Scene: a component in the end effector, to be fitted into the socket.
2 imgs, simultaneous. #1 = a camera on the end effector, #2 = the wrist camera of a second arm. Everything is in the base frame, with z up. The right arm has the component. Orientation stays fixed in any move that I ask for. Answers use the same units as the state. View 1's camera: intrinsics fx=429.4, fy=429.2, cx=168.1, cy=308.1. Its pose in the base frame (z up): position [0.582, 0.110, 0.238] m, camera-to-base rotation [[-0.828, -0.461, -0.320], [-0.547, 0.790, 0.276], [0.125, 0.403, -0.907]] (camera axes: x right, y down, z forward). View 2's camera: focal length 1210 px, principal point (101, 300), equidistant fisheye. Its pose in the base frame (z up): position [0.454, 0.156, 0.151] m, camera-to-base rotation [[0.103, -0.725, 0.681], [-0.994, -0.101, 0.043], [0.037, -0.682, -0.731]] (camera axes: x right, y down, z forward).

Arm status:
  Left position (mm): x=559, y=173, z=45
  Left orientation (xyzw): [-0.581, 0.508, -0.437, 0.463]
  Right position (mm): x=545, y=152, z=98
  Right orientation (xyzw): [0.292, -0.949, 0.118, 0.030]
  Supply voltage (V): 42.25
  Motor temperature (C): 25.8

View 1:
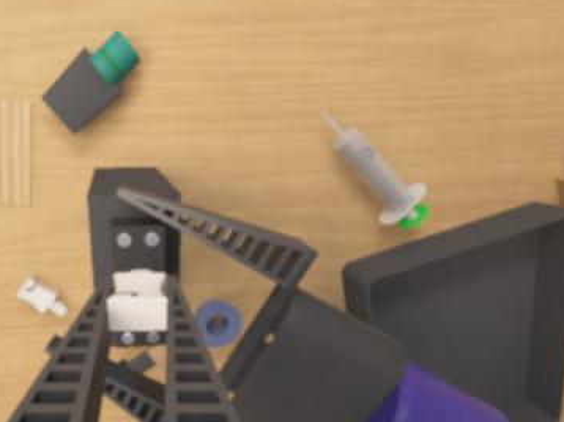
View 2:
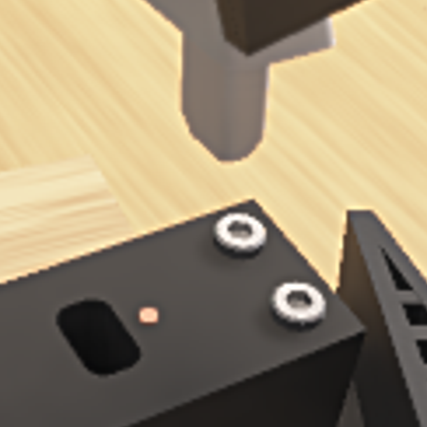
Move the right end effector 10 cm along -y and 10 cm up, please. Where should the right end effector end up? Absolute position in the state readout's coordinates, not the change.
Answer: x=545, y=52, z=198

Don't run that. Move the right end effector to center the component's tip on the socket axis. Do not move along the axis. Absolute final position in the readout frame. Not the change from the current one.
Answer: x=538, y=162, z=98

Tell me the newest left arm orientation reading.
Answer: [-0.581, 0.508, -0.437, 0.463]
